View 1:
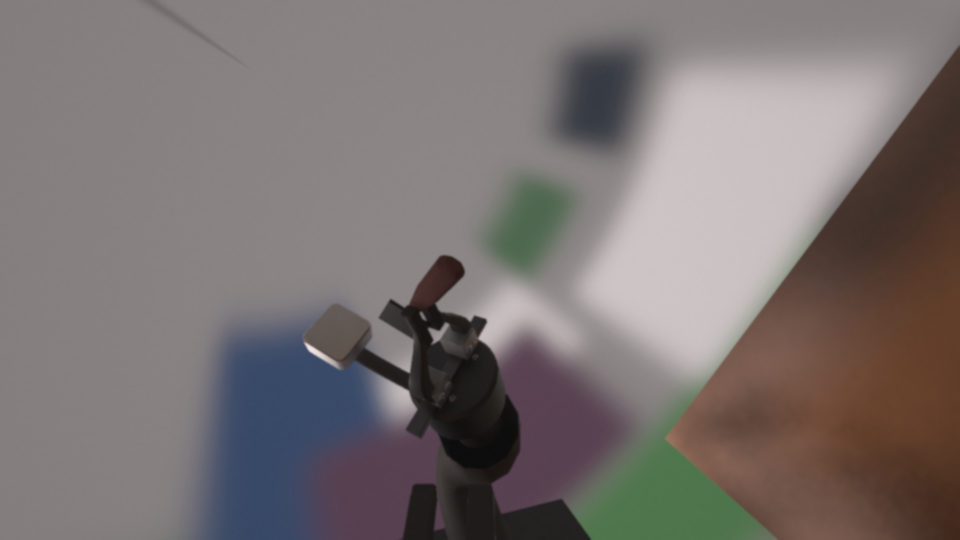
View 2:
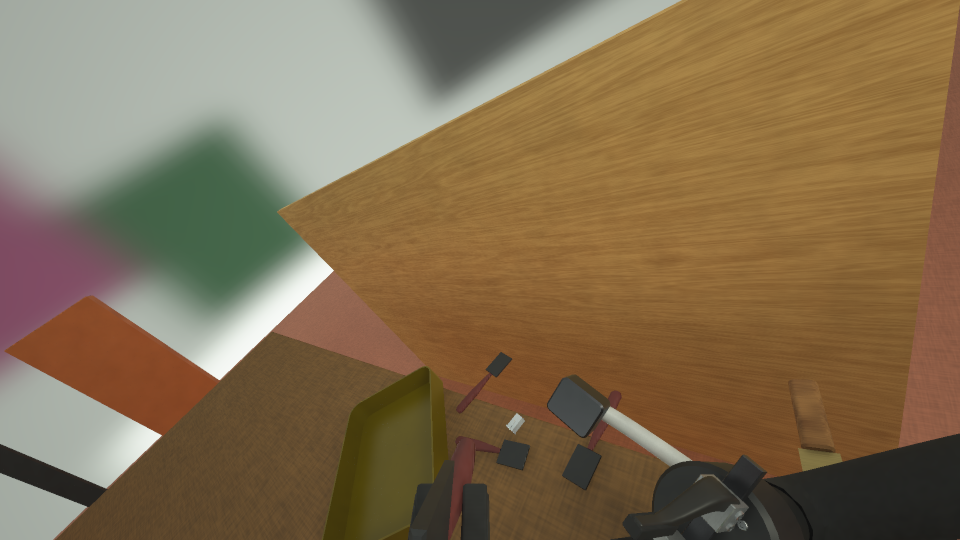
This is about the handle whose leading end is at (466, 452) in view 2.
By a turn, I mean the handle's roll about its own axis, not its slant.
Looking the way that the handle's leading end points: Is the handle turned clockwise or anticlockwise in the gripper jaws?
clockwise
